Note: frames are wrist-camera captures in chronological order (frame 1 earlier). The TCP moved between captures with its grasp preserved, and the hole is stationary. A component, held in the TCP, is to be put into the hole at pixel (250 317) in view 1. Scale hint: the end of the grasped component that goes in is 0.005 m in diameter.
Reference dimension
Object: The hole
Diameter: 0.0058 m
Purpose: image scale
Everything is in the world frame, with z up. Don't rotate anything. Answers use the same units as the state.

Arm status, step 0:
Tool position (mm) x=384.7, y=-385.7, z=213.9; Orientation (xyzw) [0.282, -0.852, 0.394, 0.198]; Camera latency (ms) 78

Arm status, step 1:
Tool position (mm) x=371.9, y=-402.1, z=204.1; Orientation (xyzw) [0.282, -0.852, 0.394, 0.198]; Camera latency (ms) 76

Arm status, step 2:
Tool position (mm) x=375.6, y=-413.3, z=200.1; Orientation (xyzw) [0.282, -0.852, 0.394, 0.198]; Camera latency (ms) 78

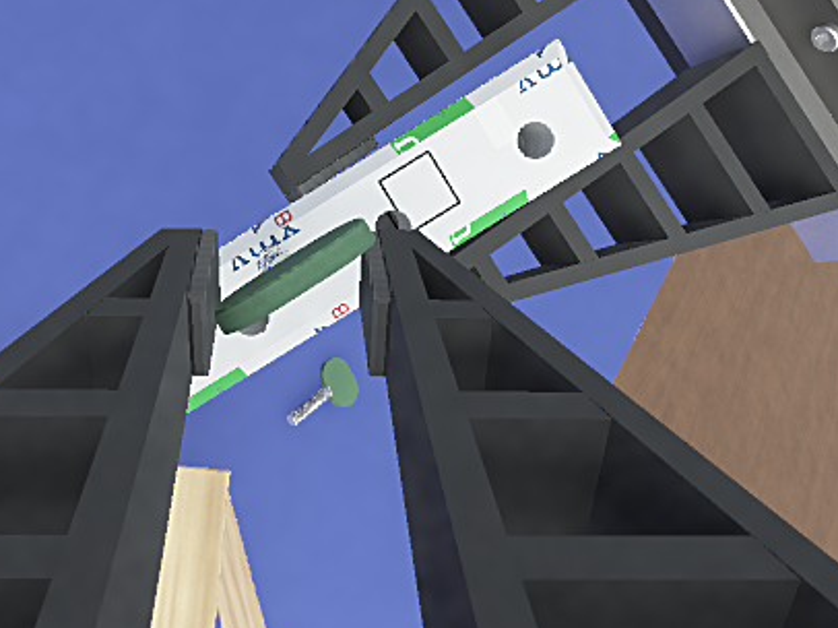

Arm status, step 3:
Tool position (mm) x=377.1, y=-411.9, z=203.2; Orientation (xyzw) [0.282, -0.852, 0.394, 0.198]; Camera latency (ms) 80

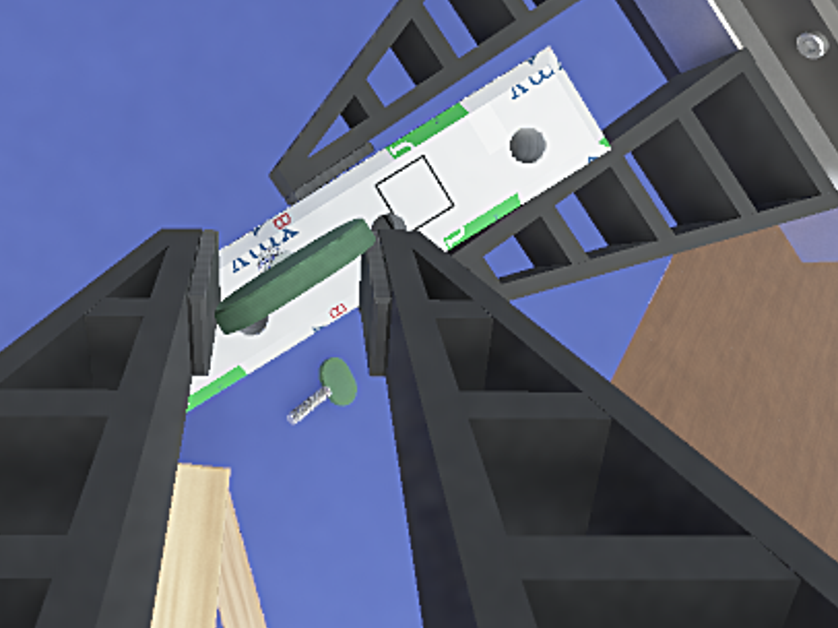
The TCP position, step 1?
x=371.9, y=-402.1, z=204.1
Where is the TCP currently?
x=377.1, y=-411.9, z=203.2
